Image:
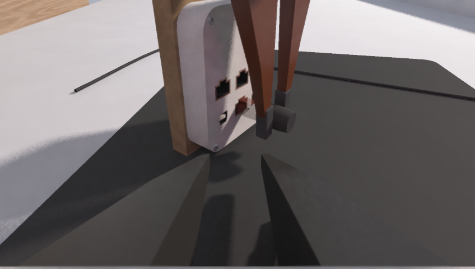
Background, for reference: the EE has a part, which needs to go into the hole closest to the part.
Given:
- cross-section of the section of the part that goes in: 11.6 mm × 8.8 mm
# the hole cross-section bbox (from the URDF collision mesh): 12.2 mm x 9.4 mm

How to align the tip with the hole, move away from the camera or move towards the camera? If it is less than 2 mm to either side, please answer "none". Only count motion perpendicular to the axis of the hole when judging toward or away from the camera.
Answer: none
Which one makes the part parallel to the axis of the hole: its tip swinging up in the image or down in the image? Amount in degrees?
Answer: 0°
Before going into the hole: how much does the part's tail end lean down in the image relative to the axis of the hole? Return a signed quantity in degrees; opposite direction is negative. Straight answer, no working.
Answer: 0
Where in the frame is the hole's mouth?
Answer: (241, 106)
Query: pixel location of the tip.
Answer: (241, 105)
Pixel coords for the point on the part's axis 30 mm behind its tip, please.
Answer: (281, 119)
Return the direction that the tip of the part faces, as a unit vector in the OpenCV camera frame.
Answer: [-0.81, -0.33, 0.49]
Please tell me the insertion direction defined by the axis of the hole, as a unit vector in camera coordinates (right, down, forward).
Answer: [-0.81, -0.33, 0.49]
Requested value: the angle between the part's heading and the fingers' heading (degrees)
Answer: 90°
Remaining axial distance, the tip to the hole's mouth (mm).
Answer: 0 mm
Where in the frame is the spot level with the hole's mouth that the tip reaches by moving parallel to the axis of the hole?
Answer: (241, 105)
